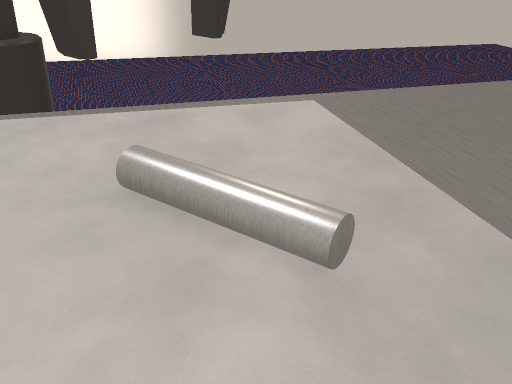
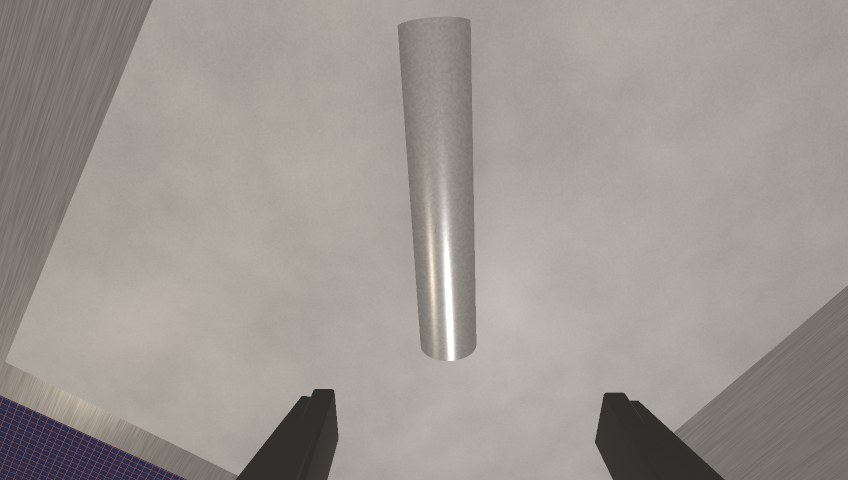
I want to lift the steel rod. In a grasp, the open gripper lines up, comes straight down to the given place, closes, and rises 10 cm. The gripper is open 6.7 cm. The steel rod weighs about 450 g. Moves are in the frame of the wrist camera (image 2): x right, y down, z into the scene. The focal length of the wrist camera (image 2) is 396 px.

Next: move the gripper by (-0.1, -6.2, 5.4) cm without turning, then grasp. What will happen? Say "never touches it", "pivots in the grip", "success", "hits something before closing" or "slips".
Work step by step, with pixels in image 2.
Open fingertips: (364, 197) and (535, 198)
Their height above the table: 0.8 cm
Way in: clear.
The fingers overlap it by 1.6 cm from their tips.
Width at the pads: 2.4 cm
Once gripped, the pads press on it head-on.
Weight: about 450 g
Center of mass: (442, 205), 0.2 cm horizontally from the middle of where it's gripped
The pads can hold that.
Answer: success

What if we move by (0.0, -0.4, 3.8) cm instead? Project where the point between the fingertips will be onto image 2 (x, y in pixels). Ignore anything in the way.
(455, 356)

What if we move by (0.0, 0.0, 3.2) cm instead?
(456, 373)

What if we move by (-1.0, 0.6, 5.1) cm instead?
(427, 374)

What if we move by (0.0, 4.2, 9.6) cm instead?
(446, 413)

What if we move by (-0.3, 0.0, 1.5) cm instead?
(452, 393)

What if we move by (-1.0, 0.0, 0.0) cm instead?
(427, 414)
